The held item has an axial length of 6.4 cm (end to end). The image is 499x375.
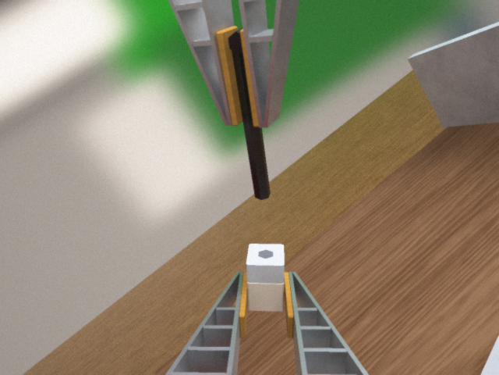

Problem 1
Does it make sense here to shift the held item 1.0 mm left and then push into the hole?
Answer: Not yet. That move goes the wrong way. Tilt the held item's back end 6 degrees right and 9 degrees farther from the camera, pivoting on its leading end. Twist it 11 degrees counterclockwise, as seen from its back end. Shift the held item 1.0 mm right. Then slide it straight in.

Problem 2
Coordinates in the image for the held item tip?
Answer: [262, 196]

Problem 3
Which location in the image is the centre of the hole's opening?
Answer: [265, 254]

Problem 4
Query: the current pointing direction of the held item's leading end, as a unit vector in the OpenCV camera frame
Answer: [0.14, 0.85, 0.50]

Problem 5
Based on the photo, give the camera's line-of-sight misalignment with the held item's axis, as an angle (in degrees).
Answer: 58

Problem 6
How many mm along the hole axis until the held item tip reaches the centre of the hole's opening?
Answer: 27.8 mm

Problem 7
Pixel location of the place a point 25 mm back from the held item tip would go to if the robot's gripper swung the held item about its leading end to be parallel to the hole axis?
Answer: [262, 136]

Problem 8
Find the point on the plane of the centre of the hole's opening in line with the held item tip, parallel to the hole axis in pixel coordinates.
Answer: [263, 254]
